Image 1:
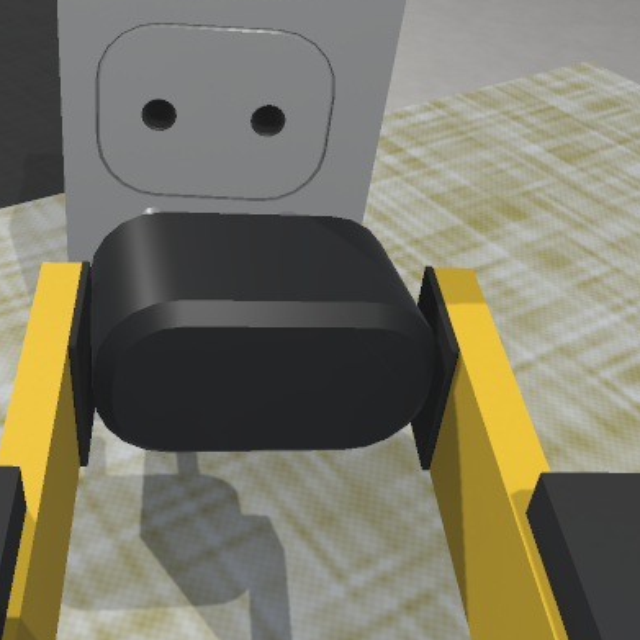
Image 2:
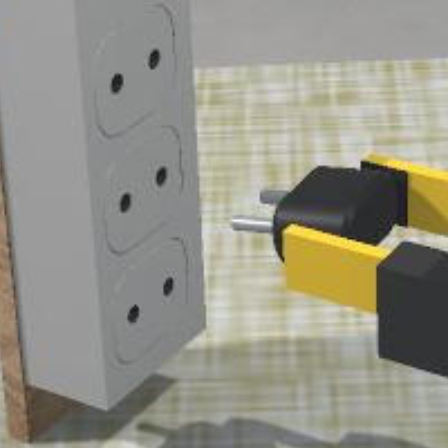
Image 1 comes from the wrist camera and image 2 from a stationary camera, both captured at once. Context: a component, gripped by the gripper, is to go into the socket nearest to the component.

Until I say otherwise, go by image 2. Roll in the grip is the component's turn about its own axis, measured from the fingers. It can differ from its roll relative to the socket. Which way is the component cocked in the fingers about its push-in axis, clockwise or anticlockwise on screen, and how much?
clockwise, 4°
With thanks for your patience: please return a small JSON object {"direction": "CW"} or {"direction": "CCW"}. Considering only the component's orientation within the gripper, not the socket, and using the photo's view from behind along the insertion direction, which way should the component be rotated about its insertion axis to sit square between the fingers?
{"direction": "CCW"}
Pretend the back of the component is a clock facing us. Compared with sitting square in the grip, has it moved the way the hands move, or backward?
It has moved the way the hands move, 4°.
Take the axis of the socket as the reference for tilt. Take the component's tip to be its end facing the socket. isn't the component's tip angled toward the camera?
yes
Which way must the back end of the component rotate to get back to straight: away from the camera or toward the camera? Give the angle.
Toward the camera, 3°
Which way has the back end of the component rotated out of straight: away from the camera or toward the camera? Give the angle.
Away from the camera, 3°
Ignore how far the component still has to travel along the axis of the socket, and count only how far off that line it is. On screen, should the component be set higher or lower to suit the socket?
lower
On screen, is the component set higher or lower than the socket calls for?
higher
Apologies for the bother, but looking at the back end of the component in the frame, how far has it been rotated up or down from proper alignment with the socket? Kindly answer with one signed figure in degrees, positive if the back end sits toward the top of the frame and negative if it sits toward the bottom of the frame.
+8°
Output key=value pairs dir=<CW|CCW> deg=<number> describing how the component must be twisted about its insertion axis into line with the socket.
dir=CCW deg=2
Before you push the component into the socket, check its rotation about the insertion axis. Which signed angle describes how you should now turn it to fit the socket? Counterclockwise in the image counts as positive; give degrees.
+2°
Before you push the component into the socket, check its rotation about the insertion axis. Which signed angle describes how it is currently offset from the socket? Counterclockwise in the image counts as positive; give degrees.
-2°
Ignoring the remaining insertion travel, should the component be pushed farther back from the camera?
Yes.
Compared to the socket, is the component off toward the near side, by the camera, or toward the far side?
Toward the near side, 1 mm.
